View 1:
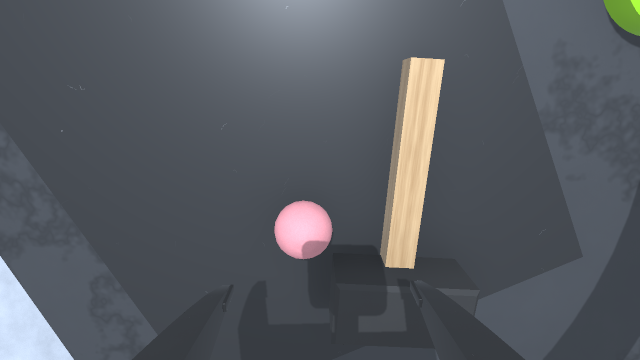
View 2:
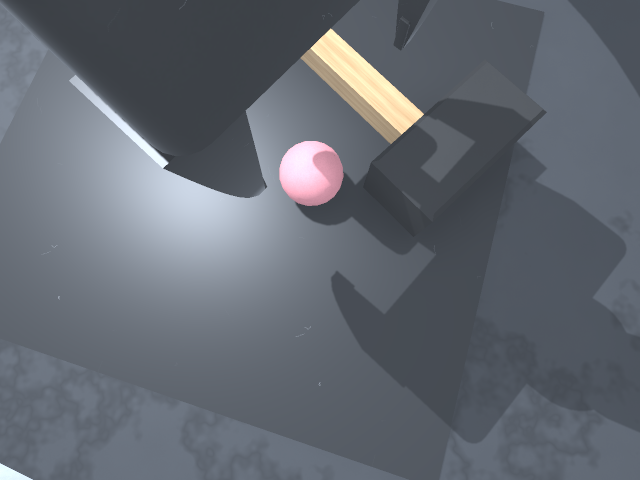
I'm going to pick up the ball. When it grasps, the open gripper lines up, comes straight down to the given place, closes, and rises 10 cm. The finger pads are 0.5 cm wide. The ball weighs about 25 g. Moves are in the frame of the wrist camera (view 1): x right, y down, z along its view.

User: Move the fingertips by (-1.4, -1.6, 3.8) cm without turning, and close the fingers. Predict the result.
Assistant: The fingers miss it, and close on air.
